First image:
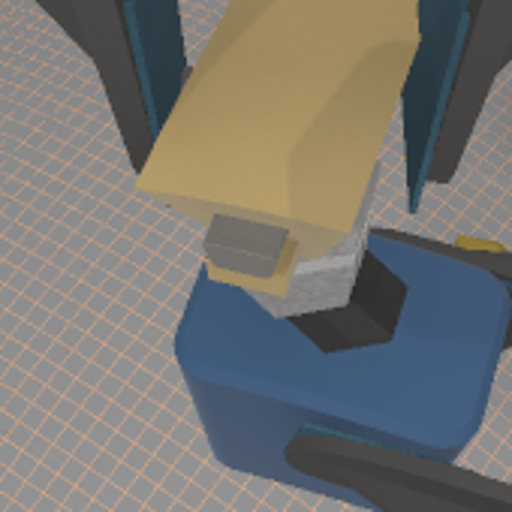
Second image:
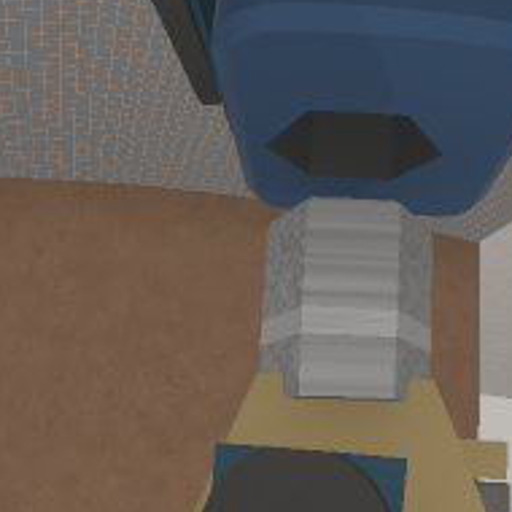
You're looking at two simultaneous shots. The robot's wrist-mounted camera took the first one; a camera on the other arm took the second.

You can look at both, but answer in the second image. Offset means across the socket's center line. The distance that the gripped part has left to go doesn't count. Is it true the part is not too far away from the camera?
No
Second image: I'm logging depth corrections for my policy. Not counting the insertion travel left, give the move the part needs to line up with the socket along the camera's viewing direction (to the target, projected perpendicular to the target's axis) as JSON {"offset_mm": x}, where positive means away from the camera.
{"offset_mm": -8.0}
